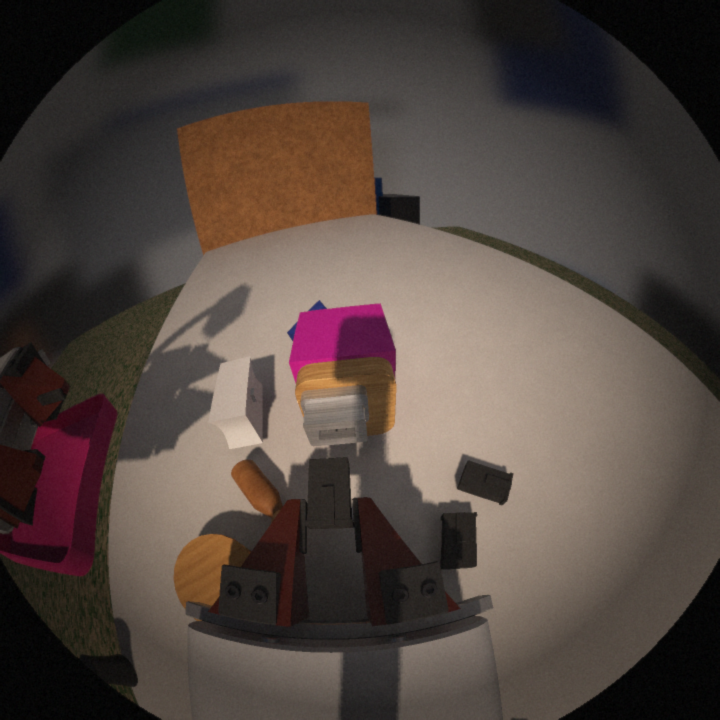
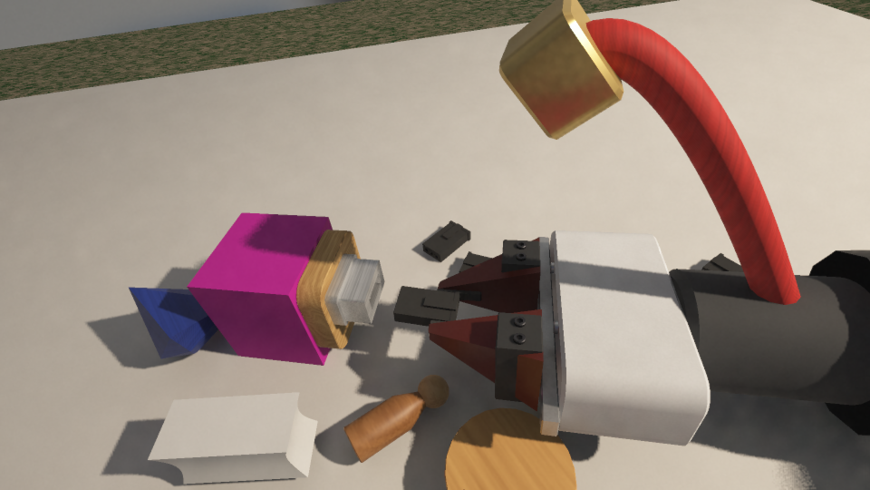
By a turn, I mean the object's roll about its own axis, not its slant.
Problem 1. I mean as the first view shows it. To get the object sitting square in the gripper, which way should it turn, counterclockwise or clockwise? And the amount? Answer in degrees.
Clockwise, 6°
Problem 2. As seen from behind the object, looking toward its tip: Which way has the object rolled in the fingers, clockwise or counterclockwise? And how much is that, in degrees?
Counterclockwise, 6°
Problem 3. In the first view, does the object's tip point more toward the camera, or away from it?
Away
